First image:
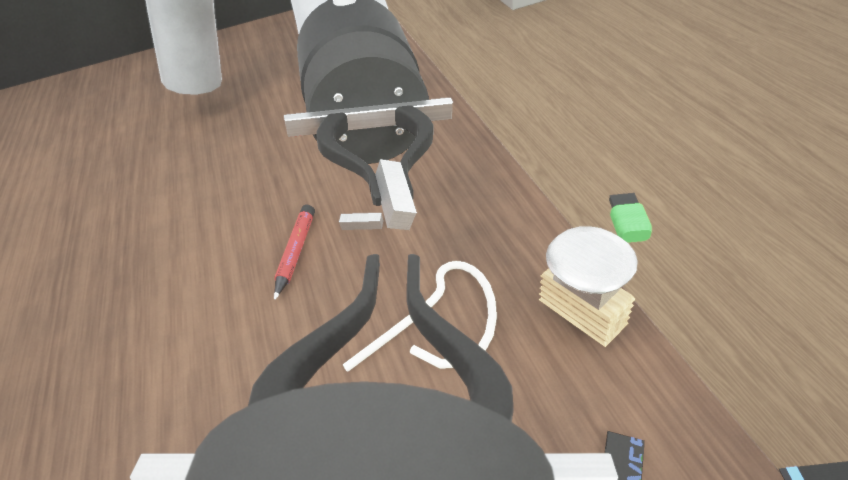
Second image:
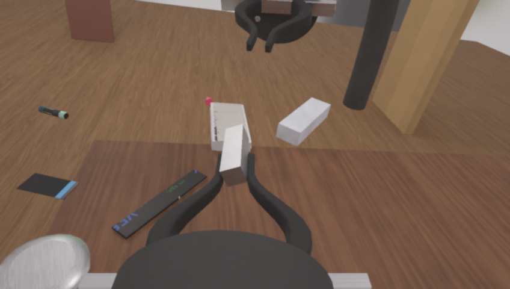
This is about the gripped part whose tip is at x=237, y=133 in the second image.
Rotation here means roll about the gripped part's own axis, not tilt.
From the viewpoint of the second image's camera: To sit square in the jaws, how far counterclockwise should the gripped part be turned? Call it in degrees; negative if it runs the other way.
-19
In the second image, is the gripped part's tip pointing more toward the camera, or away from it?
Away
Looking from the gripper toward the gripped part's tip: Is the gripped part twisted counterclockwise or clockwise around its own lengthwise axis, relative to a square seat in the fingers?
Counterclockwise
